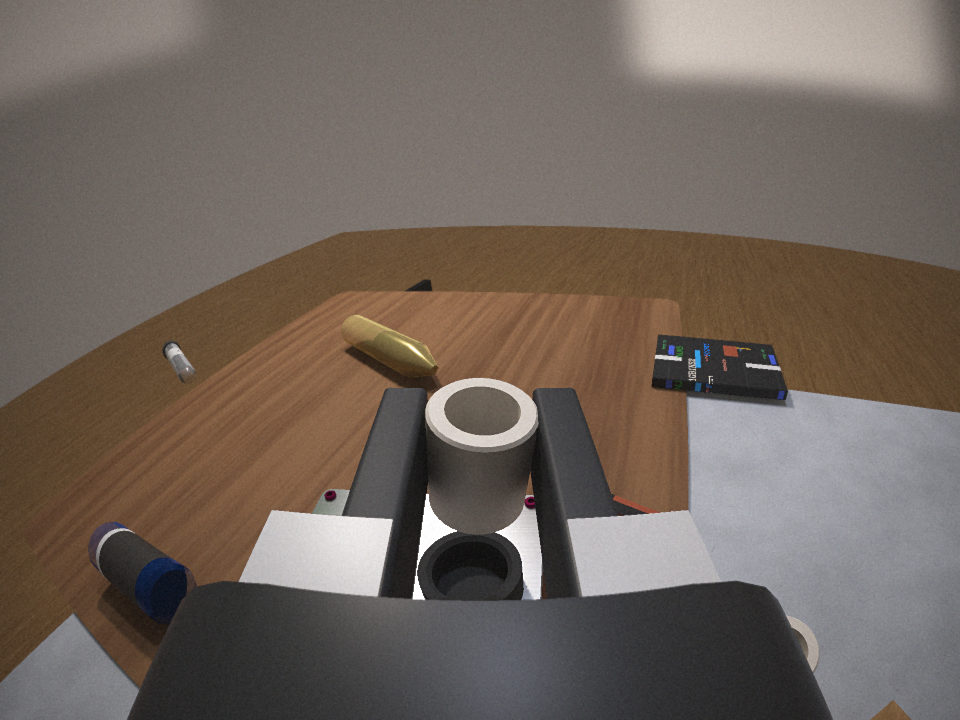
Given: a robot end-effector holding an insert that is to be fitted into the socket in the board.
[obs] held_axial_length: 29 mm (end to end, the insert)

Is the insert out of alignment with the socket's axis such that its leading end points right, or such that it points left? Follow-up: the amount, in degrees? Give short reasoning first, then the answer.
Leading end at [476, 495]
20 mm back along its center line: [480, 438]
If it were straight, that would be at [466, 433]
The difference has a component of 12.4 px right
At about 4.42 px/mm, that's 12.4 / 4.42 = 2.8 mm
Its upper end leans asin(2.8 / 20) = 8° that way, so its leading end points left
Answer: 8° left

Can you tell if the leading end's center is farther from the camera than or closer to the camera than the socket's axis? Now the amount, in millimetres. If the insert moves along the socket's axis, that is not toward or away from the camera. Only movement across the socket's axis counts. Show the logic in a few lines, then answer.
Leading end at [476, 495], socket at [469, 567]
Gap along the axis ≈ 38.5 mm
Pushed straight in, it lands at [491, 581]
Its miss has a component of 17.4 px closer to the camera
Scale that way ≈ 2.48 px/mm
Offset = 17.4 / 2.48 = 7.0 mm
Answer: 7.0 mm closer

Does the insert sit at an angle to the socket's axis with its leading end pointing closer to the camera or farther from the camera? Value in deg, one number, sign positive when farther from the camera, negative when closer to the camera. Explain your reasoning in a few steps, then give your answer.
Leading end at [476, 495]
20 mm back along its center line: [480, 438]
If it were straight, that would be at [466, 433]
The difference has a component of 6.6 px closer to the camera
At about 2.64 px/mm, that's 6.6 / 2.64 = 2.5 mm
Its upper end leans asin(2.5 / 20) = 7° that way, so its leading end points farther from the camera
Answer: +7
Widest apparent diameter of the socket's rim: 77 px
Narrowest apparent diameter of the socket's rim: 59 px
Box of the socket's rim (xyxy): [431, 538, 507, 598]
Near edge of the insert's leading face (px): [484, 534]
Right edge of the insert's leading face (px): [523, 490]
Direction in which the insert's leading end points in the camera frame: [-0.05, 0.84, 0.55]
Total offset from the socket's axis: 9.2 mm
